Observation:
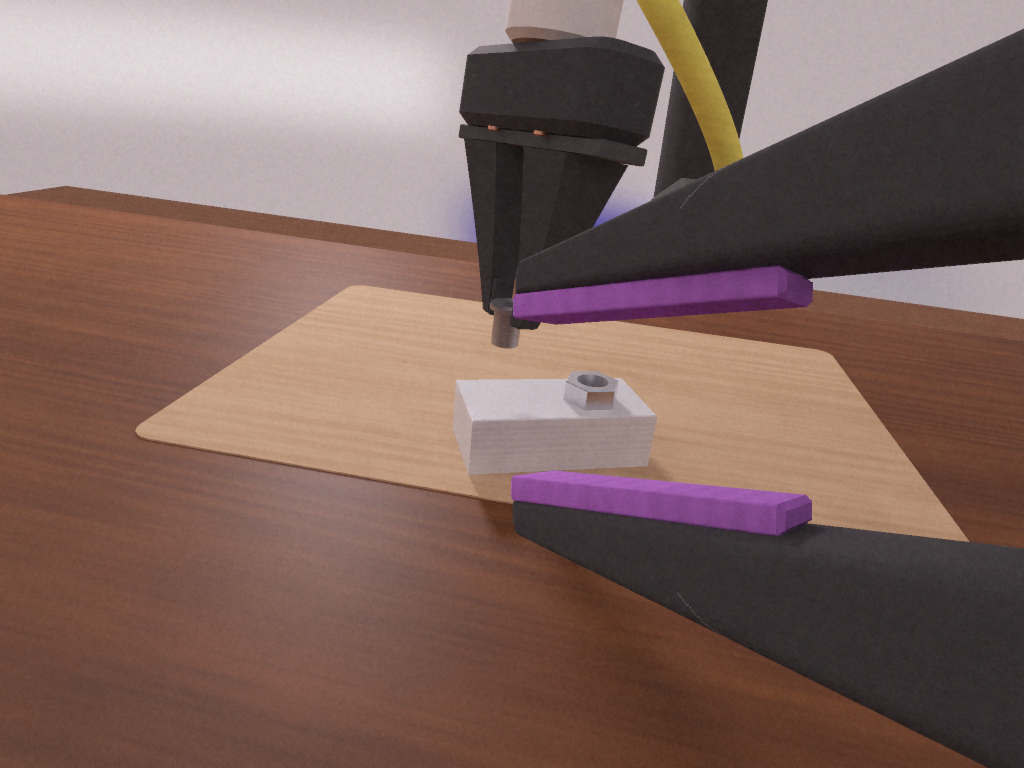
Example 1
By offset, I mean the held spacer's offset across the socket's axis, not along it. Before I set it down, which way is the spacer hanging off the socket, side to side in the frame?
Left

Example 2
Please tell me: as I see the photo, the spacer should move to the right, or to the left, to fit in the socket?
To the right

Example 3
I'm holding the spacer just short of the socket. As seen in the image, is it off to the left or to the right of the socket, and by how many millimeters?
To the left, 40 mm

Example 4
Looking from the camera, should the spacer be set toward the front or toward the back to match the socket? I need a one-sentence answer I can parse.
It should be set toward the front.

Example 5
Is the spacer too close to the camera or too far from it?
Too far

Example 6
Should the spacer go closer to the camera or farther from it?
Closer
